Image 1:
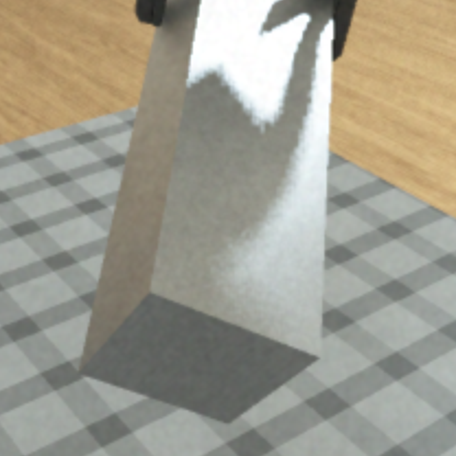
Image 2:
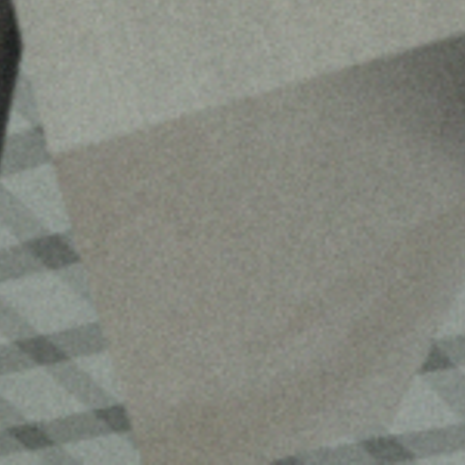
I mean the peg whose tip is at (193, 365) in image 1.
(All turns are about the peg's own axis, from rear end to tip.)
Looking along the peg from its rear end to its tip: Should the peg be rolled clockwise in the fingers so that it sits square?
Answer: Yes

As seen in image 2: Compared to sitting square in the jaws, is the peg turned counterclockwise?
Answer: Yes
